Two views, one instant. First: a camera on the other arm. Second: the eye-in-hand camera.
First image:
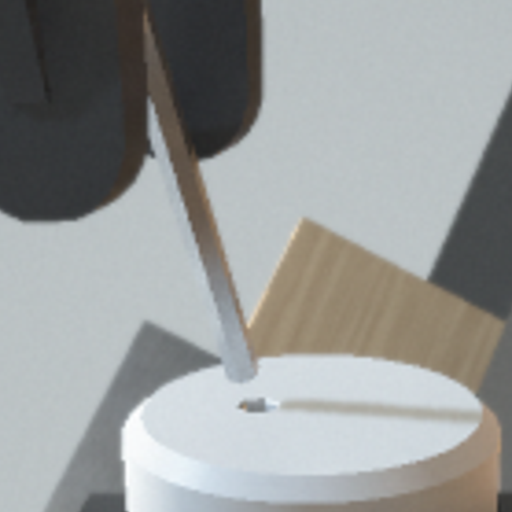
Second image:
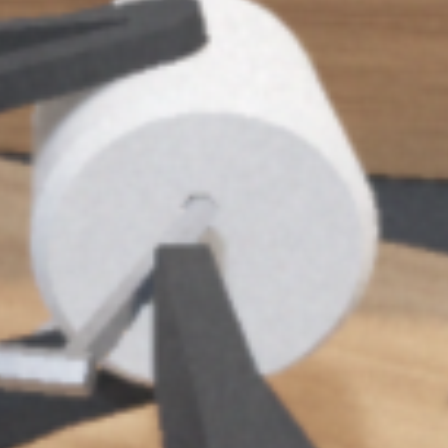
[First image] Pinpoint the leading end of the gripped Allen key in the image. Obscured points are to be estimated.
[243, 375]

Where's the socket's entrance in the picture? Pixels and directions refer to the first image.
[258, 405]

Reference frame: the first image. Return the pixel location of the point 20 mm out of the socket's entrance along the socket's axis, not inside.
[252, 201]

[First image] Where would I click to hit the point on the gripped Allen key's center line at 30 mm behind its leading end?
[154, 88]

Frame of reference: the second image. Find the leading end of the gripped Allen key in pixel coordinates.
[203, 210]

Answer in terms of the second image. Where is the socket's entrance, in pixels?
[200, 210]

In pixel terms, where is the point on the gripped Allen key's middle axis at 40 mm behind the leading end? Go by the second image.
[81, 358]

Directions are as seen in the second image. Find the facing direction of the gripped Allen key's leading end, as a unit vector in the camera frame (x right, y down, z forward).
[0.39, -0.24, 0.89]

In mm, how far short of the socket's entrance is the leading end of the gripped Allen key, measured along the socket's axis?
3.1 mm

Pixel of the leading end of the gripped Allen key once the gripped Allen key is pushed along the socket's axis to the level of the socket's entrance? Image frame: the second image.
[200, 198]

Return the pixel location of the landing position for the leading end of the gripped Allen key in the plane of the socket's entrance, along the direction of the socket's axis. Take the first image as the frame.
[244, 404]

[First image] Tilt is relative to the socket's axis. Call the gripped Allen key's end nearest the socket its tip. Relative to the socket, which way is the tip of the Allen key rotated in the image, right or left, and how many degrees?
Right, 12.6 degrees

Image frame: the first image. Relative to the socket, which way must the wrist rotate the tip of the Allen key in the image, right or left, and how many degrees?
Left, 12.6 degrees

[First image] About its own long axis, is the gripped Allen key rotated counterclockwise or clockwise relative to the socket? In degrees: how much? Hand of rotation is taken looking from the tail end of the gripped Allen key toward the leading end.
Unclear from this view: probably between 11.0 degrees clockwise and 21.0 degrees counterclockwise. I'd look again from closer, or from another side.

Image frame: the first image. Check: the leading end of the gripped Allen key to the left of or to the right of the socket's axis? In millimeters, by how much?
left, 1.3 mm

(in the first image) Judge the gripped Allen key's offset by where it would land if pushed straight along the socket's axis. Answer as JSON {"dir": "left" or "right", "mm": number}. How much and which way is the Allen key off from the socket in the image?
{"dir": "left", "mm": 1.3}

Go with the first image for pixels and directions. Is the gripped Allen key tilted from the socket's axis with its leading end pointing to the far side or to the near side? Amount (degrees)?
far side, 16.6 degrees

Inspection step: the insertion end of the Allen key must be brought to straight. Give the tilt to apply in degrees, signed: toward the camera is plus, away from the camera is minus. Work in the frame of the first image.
16.6°
